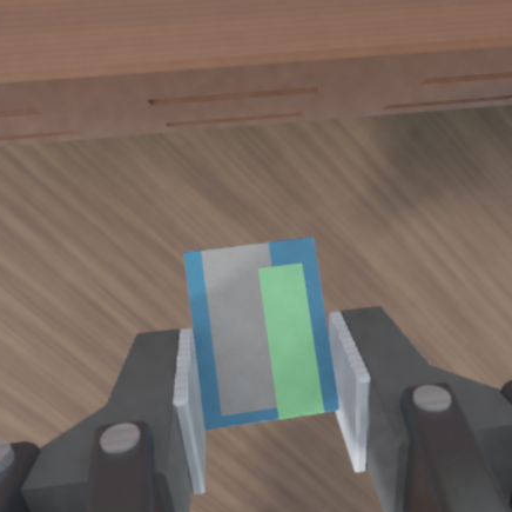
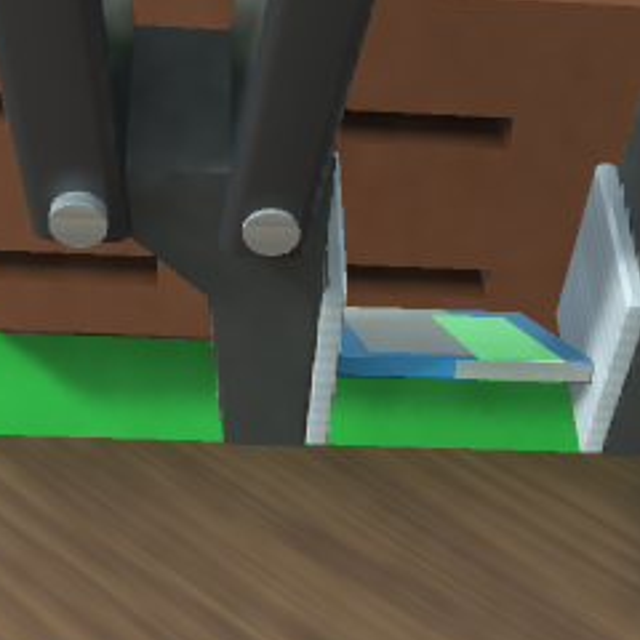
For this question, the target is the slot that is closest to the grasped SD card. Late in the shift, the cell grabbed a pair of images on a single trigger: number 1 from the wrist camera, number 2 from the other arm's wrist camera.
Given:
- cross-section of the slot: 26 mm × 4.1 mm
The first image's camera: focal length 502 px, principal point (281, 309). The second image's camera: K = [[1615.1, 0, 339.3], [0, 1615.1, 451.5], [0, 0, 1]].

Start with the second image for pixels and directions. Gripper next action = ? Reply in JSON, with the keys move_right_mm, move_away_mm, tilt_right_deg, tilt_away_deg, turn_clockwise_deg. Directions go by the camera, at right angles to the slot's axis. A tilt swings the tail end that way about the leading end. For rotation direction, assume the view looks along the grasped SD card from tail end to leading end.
{"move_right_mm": -1.9, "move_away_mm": 6.5, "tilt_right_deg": -6, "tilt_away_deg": 18, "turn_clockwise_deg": 0}
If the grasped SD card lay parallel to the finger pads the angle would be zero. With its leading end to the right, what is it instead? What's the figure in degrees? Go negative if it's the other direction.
-1
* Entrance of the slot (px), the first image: (235, 119)
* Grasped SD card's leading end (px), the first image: (249, 245)
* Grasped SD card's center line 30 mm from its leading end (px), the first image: (271, 408)
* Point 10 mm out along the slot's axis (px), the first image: (241, 173)
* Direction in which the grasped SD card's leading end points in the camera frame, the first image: [-0.14, -0.98, 0.12]
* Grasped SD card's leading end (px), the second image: (413, 318)
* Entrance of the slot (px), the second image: (388, 280)
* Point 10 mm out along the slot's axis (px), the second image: (396, 317)
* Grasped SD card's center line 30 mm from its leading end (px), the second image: (462, 365)
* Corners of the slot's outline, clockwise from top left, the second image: (286, 261), (492, 270), (488, 299), (284, 291)
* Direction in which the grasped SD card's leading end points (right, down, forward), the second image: [-0.11, -0.23, 0.97]
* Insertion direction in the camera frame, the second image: [-0.07, -0.53, 0.85]
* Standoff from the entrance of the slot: 23.4 mm
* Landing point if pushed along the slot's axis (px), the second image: (393, 231)
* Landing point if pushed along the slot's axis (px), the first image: (235, 112)
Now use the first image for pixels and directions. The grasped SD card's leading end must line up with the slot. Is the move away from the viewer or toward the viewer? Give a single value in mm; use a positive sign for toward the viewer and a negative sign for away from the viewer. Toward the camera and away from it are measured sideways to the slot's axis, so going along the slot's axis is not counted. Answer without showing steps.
-6.8
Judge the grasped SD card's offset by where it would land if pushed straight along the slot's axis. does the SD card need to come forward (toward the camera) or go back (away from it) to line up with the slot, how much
back, 6.8 mm
